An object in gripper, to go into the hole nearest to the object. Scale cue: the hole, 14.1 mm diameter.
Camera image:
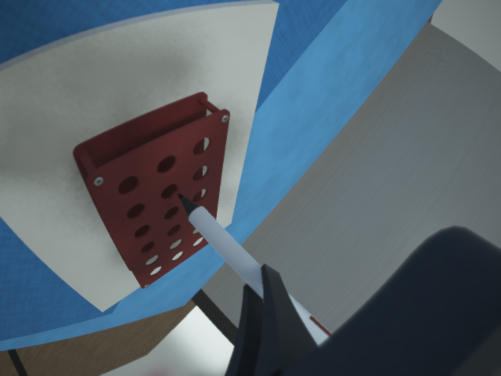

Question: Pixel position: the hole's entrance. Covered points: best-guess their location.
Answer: (170, 192)
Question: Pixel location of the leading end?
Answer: (178, 193)
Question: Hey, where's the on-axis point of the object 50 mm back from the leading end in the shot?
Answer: (228, 248)
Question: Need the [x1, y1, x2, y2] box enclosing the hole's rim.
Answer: [161, 184, 178, 200]
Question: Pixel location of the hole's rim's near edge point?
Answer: (166, 188)
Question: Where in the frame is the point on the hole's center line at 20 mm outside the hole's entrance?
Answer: (187, 212)
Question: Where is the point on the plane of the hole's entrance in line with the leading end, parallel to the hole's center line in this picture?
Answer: (172, 186)
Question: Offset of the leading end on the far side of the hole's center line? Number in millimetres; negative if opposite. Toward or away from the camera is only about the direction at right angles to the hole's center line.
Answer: -4
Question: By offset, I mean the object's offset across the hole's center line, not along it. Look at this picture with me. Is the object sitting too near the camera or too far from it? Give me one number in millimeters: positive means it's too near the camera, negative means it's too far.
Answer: +4 mm
